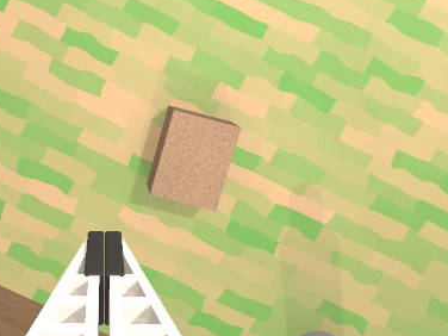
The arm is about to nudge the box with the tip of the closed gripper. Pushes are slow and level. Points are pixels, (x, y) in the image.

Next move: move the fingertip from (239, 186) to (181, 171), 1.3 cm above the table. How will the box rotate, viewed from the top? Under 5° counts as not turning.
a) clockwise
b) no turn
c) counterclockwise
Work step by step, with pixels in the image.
In the image, it goes mostly left.
The center of mass is at (191, 157).
The push's line passes below the center of mass.
Pushing left, below the center of mass, turns it clockwise.
Answer: a
